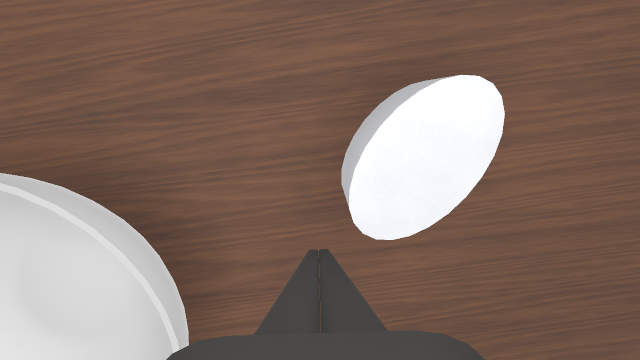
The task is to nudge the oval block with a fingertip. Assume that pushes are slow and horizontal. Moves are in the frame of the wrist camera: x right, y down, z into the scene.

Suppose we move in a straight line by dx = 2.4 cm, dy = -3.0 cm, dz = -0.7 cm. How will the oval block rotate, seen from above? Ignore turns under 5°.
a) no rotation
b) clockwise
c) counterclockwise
a
